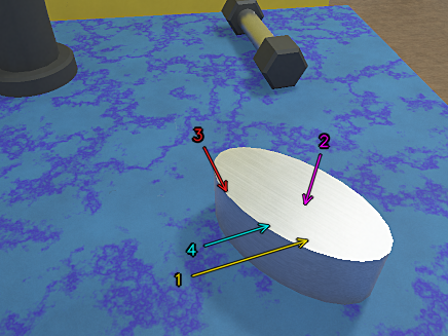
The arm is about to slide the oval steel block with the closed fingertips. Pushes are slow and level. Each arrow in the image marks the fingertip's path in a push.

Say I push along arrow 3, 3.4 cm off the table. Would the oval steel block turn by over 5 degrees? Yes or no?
Yes
